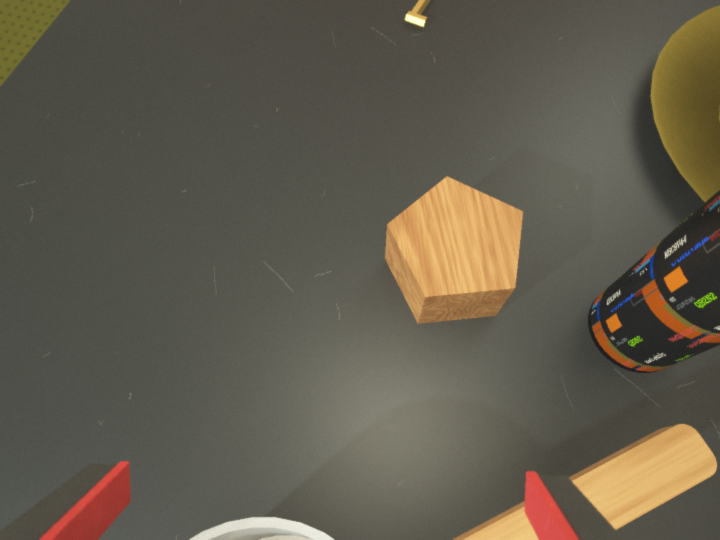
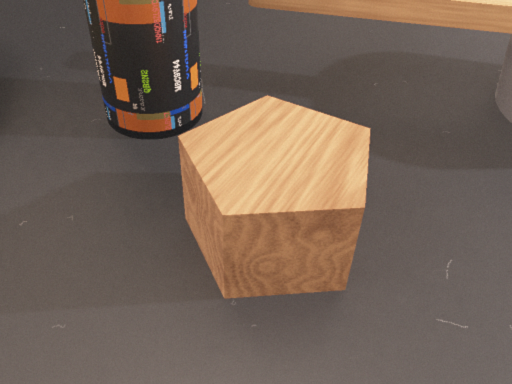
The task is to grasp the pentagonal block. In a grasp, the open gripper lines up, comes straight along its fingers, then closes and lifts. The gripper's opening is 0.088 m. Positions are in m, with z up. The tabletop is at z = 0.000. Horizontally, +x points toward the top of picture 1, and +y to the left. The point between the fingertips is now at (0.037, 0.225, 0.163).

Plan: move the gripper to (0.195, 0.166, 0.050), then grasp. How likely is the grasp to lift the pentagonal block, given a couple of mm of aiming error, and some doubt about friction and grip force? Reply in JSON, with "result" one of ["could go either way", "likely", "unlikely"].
{"result": "unlikely"}

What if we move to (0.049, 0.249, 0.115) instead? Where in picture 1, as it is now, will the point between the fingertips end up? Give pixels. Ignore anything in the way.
(264, 445)

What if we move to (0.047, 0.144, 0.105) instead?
(583, 455)

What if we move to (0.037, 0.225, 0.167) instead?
(324, 485)

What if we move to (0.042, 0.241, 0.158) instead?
(261, 459)

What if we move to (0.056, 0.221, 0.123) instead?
(350, 422)

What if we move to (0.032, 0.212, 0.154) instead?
(381, 506)
